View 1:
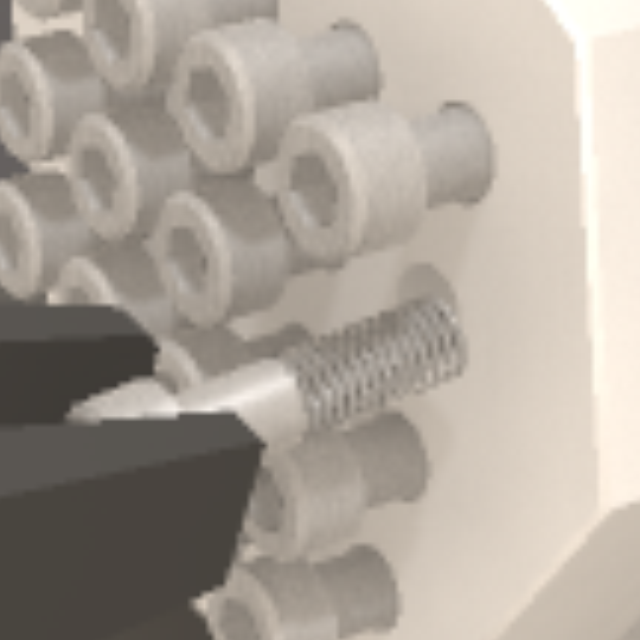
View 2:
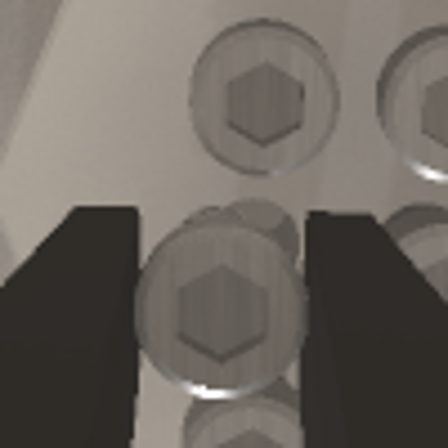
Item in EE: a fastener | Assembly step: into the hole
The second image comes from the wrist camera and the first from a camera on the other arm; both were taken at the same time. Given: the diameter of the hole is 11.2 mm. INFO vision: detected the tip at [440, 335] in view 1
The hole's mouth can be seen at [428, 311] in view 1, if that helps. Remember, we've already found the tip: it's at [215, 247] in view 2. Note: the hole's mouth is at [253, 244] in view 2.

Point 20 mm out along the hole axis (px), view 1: [279, 353]
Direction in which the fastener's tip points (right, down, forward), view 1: [0.89, -0.36, 0.28]
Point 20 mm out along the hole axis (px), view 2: [257, 294]
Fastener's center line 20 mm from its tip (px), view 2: [217, 273]
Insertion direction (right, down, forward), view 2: [-0.01, -0.28, 0.96]
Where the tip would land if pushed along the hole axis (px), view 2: [215, 243]
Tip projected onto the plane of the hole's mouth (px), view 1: [453, 331]
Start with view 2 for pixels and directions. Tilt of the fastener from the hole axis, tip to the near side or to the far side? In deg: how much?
Far side, 8°
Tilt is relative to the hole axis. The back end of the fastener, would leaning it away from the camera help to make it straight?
Yes
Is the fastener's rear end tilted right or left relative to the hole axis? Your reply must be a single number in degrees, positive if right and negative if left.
1
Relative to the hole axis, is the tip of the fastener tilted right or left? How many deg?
Left, 1°
